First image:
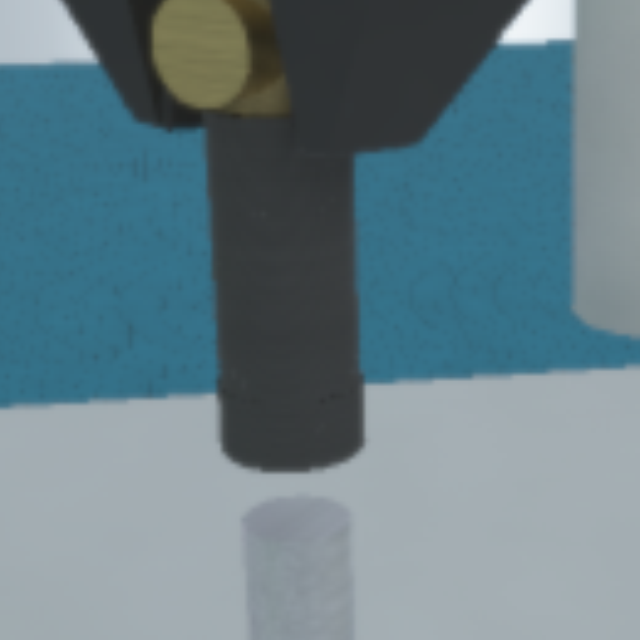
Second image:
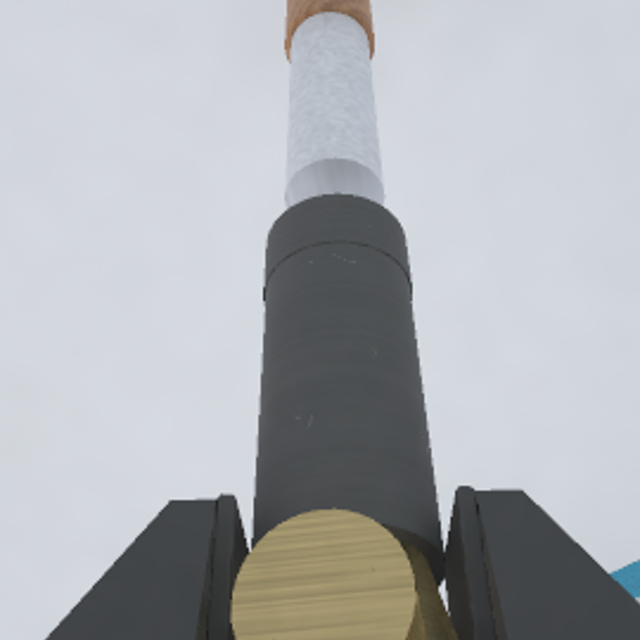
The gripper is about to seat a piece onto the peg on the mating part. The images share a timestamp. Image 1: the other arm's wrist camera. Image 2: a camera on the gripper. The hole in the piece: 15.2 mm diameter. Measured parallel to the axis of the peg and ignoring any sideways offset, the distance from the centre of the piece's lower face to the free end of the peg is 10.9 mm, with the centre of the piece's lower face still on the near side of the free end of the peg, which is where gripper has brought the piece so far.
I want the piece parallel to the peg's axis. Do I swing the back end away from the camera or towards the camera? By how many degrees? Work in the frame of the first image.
0 deg
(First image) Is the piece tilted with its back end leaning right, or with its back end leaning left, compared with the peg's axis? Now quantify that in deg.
0 deg
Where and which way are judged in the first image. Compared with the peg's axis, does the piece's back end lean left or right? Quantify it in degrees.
0 deg
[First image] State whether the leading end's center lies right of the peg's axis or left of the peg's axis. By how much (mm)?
left, 0.1 mm
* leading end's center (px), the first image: (293, 445)
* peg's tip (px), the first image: (297, 518)
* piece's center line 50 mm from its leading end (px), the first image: (275, 75)
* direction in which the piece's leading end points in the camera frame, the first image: [0.02, 0.93, 0.36]
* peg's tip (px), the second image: (334, 198)
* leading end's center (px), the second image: (336, 247)
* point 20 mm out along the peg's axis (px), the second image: (337, 294)
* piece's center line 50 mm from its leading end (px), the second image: (349, 610)
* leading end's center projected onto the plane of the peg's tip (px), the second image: (334, 197)
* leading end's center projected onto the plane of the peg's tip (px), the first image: (296, 518)
